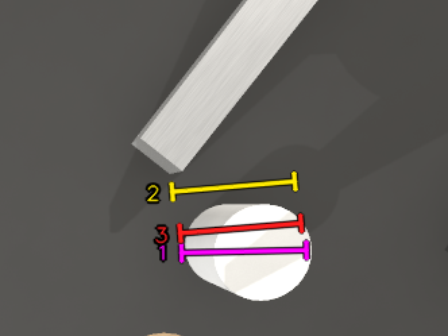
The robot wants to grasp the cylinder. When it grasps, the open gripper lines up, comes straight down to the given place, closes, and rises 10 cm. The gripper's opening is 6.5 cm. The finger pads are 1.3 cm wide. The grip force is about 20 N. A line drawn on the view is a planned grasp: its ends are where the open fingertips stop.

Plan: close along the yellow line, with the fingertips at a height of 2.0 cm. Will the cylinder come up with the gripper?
No
